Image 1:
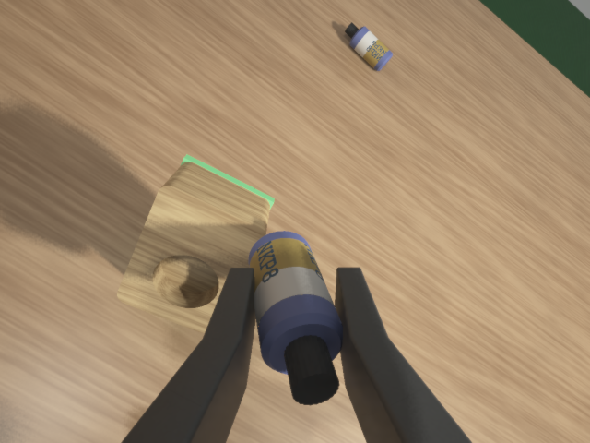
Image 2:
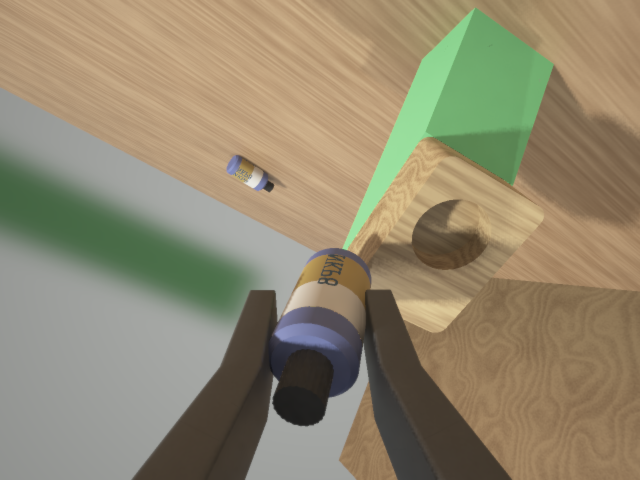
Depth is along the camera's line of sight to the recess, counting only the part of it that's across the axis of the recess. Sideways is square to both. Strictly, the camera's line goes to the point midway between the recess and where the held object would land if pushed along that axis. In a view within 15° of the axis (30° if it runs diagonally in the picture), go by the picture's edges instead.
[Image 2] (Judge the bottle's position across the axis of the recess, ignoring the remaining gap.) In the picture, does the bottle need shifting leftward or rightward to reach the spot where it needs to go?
It needs shifting rightward.

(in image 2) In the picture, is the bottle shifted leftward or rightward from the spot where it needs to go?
It's shifted leftward.

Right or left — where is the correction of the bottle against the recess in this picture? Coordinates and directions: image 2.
Right

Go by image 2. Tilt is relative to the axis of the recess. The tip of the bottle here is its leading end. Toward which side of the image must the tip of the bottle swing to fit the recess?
Left

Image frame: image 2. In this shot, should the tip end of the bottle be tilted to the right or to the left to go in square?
It should be tilted to the left.

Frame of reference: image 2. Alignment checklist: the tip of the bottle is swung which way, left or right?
right

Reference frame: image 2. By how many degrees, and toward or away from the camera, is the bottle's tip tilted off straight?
6 degrees, away from the camera.

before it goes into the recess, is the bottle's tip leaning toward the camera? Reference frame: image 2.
no

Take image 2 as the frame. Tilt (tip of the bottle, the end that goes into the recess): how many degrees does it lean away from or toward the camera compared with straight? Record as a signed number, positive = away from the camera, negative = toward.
6°
